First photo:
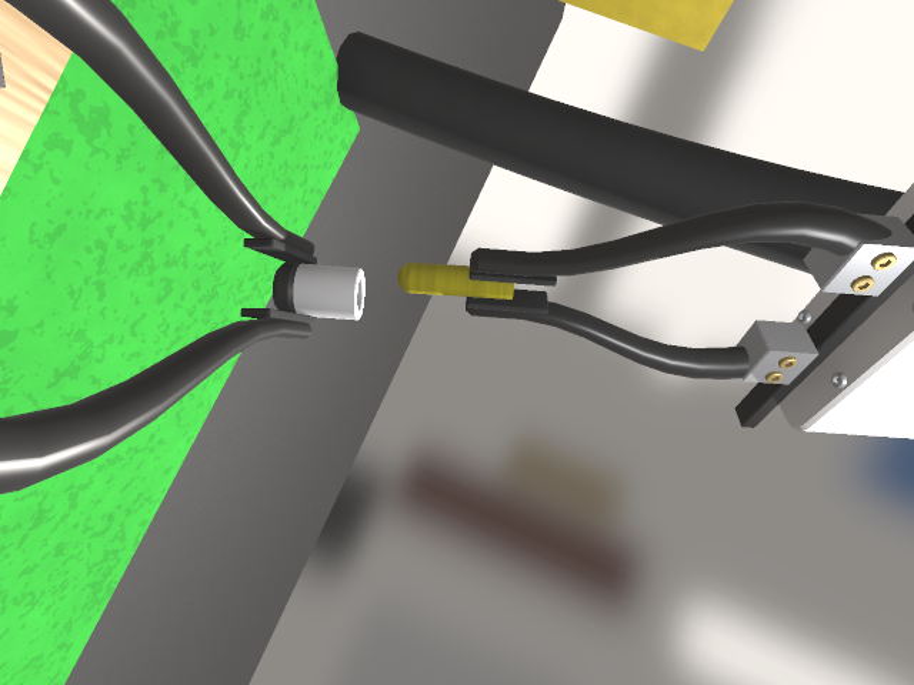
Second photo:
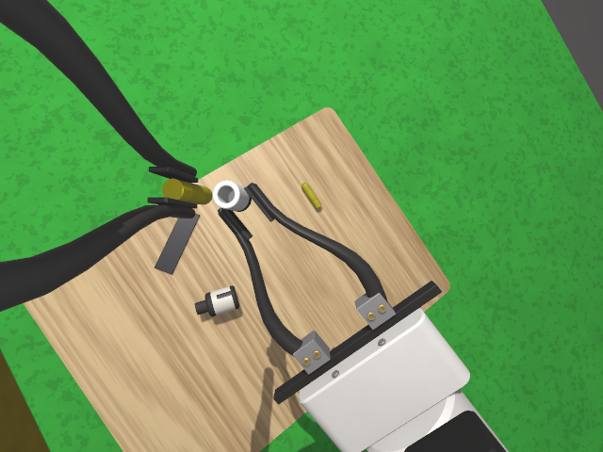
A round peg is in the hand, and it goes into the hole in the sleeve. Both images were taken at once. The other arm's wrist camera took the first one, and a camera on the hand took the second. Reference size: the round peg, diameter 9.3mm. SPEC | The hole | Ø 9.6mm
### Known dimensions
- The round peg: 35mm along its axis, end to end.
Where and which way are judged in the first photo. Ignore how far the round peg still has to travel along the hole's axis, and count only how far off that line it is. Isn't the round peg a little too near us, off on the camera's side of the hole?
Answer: No
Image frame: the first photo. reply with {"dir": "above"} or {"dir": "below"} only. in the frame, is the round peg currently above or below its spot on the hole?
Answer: {"dir": "above"}
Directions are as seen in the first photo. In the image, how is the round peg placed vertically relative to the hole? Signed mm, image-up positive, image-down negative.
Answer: +6.1 mm
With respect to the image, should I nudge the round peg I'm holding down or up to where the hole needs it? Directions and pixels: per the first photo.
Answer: down
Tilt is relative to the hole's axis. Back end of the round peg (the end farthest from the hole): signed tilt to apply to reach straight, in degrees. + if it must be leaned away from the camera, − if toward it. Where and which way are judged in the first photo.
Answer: 3°
